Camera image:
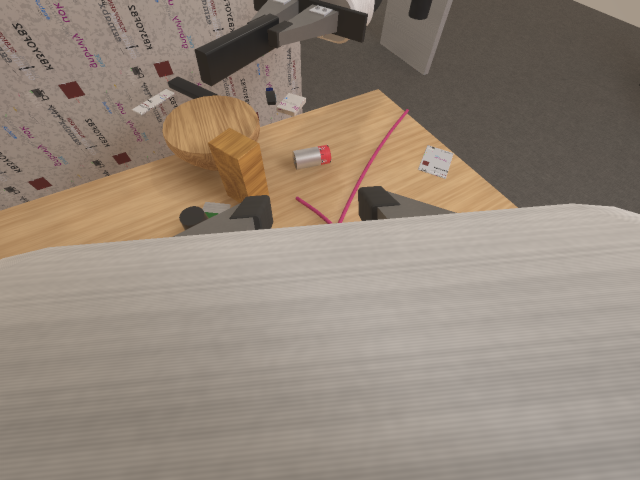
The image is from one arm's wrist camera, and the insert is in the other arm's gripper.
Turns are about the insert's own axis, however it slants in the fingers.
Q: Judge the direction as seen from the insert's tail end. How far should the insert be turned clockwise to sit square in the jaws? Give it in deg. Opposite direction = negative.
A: +4.6
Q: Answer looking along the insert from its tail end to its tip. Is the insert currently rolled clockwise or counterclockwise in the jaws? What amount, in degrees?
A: Counterclockwise, 4.6°
